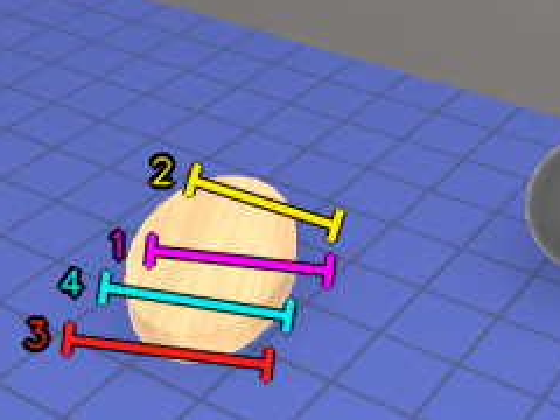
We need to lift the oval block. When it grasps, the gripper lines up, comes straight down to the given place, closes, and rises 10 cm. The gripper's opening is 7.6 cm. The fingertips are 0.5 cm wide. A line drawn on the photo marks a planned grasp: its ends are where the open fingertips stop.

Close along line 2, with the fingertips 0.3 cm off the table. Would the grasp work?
No.
